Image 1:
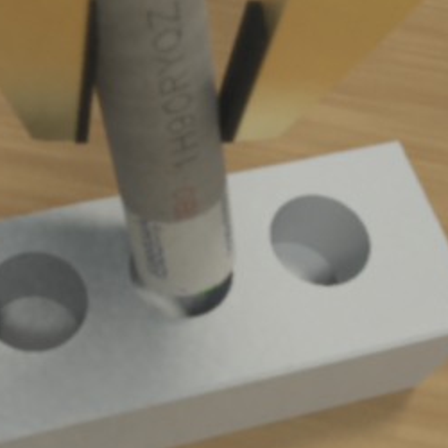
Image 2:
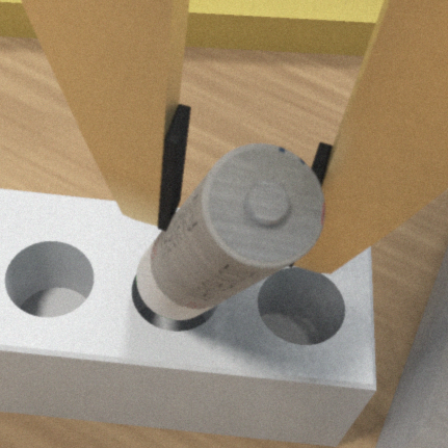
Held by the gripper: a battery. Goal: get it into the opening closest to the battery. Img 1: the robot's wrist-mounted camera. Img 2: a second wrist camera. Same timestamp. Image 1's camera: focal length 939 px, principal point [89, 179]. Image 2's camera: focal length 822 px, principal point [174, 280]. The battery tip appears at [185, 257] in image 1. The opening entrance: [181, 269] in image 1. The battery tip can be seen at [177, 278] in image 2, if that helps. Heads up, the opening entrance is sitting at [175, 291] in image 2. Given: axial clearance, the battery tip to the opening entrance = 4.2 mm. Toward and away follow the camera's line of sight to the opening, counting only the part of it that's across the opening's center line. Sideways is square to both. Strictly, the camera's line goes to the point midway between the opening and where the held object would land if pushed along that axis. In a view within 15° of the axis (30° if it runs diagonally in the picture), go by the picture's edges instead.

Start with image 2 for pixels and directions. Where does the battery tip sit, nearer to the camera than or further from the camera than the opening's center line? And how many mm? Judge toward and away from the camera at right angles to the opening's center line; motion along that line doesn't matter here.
0 mm
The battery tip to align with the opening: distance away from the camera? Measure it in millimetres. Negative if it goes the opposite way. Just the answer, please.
0
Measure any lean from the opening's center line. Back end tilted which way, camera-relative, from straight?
Toward the camera.
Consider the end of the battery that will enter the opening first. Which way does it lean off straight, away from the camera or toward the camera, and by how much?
Away from the camera, 19°
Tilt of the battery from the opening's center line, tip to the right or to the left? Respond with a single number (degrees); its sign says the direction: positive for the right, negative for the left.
-10
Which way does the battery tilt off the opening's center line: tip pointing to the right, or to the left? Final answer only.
left
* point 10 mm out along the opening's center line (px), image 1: [191, 238]
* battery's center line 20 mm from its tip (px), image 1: [167, 155]
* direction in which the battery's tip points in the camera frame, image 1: [0.18, 0.71, 0.68]
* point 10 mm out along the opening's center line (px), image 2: [179, 261]
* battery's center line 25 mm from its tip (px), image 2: [212, 249]
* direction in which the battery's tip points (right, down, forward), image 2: [-0.19, 0.16, 0.97]
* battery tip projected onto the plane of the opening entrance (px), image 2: [176, 290]
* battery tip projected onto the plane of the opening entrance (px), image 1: [181, 270]
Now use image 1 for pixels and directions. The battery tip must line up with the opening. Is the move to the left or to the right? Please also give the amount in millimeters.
0 mm
